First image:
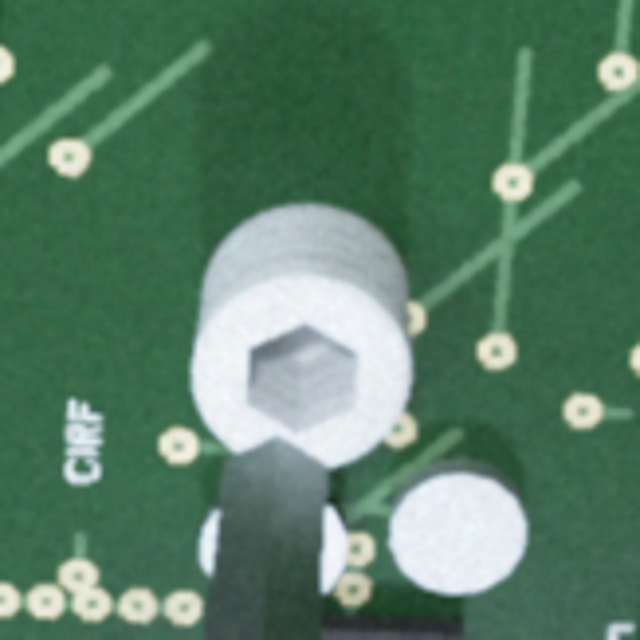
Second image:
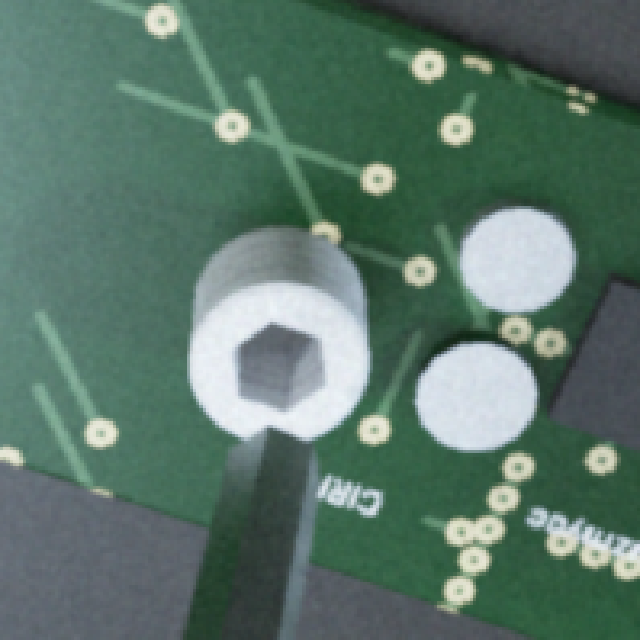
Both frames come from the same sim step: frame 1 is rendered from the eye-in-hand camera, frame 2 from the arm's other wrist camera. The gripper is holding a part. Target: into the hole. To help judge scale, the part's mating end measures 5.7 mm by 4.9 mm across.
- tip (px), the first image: (274, 486)
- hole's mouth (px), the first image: (301, 378)
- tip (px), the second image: (276, 465)
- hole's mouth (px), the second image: (279, 367)
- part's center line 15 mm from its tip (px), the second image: (242, 623)
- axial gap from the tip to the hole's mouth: 8.9 mm
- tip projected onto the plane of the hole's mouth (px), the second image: (277, 383)
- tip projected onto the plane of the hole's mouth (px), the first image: (281, 383)
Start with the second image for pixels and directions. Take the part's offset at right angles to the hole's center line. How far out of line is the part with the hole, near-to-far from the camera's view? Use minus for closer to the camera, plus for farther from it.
+1.1 mm
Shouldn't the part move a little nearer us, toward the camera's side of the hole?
Yes
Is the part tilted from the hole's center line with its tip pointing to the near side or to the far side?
far side
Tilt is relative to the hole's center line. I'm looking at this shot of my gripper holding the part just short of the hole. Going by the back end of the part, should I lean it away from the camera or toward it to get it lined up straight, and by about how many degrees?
Away from the camera, 2.0°
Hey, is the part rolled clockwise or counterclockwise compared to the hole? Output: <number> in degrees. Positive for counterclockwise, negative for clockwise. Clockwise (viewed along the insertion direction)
0.2
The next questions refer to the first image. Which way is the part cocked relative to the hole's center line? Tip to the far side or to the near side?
far side
